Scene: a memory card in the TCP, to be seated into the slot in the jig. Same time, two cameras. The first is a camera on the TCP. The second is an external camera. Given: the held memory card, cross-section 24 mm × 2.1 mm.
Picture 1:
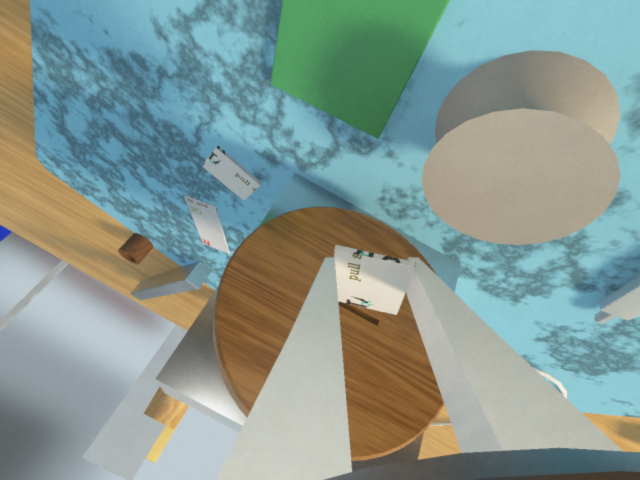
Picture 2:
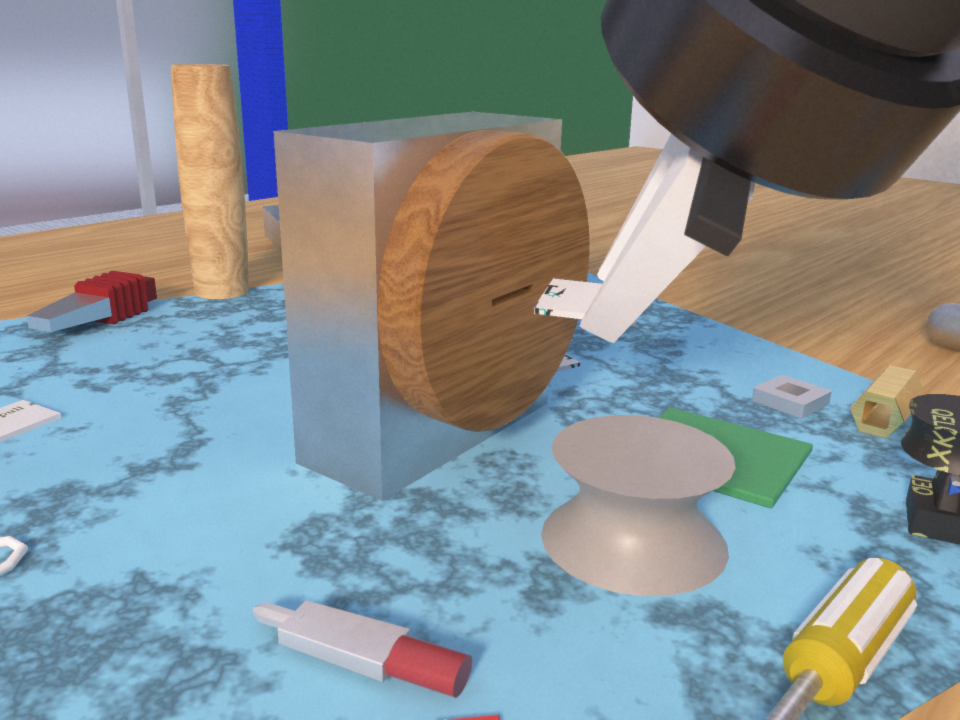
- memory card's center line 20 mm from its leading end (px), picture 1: (370, 276)
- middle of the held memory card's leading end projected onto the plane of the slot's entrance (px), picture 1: (351, 315)
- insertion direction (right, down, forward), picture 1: [-0.28, 0.48, 0.83]
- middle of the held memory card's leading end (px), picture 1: (364, 305)
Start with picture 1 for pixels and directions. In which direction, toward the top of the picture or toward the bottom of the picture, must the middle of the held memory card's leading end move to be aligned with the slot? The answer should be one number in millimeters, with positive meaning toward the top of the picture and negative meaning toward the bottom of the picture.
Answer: 2.8
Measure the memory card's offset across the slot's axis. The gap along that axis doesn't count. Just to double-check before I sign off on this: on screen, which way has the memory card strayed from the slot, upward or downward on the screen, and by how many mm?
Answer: Downward, 2.8 mm
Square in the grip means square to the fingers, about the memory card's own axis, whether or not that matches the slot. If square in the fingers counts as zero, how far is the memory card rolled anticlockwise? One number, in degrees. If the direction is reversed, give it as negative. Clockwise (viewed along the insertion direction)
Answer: -15
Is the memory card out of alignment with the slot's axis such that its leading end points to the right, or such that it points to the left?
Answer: right
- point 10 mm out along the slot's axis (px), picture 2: (538, 300)
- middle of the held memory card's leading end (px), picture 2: (543, 295)
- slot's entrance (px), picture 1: (351, 308)
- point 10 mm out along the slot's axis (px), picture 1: (361, 300)
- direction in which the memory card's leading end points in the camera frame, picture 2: [-0.95, -0.13, 0.29]
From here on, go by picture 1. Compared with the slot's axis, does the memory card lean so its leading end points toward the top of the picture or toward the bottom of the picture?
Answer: down
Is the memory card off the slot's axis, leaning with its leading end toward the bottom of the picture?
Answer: yes
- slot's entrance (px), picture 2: (513, 294)
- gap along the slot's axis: 12.6 mm
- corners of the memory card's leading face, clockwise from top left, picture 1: (333, 294), (397, 310), (396, 315), (331, 299)
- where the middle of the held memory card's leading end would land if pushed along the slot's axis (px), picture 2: (511, 288)
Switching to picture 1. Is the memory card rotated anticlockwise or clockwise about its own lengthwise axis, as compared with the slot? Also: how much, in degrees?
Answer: 8° anticlockwise
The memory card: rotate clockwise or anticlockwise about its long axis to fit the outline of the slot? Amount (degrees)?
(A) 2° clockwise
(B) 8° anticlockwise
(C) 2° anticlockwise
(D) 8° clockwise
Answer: D
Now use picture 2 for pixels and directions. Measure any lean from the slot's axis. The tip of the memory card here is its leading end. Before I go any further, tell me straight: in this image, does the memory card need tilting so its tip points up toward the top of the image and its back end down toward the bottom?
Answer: Yes
